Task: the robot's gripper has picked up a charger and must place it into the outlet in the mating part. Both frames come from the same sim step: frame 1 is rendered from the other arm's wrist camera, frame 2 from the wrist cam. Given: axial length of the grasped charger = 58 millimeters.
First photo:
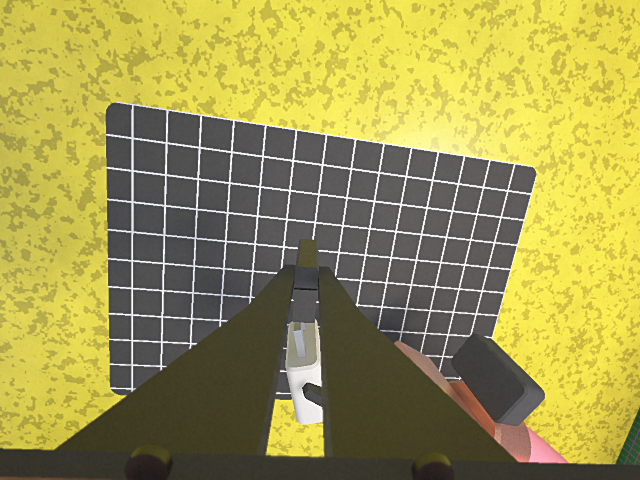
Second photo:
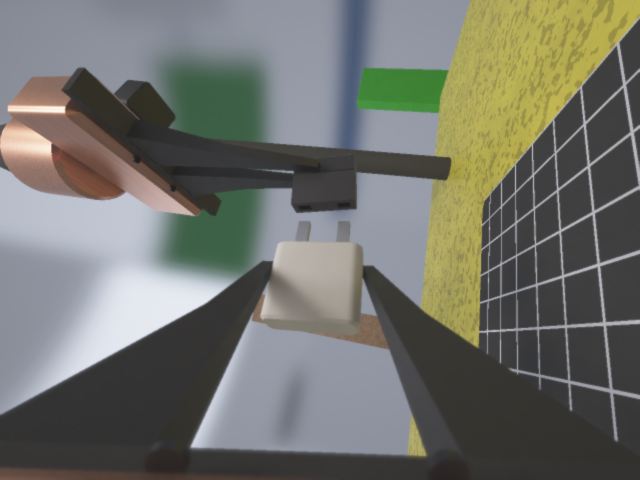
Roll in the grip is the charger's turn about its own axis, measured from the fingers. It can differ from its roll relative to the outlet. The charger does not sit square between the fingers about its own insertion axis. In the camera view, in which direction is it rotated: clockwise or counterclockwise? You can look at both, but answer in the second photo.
Counterclockwise

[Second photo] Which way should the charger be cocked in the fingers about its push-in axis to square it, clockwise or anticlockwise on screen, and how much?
clockwise, 11°

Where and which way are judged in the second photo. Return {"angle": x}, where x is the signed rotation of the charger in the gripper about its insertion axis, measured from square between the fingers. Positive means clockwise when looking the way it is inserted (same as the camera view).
{"angle": -11}

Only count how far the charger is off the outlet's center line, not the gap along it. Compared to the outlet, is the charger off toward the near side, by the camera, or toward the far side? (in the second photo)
Toward the far side, 3.6 mm.

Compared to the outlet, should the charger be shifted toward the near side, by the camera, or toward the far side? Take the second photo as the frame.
Toward the near side, 3.6 mm.

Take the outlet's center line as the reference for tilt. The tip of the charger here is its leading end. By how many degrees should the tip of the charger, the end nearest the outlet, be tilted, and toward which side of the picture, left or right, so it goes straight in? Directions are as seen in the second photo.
5° to the left

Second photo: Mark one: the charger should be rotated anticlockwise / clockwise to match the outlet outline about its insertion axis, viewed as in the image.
anticlockwise

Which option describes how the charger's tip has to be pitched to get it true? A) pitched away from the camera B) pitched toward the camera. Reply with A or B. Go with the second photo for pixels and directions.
B

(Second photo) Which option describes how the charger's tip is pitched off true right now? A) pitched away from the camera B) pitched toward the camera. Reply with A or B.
A

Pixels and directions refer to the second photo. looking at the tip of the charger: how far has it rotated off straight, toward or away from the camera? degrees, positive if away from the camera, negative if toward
+11°
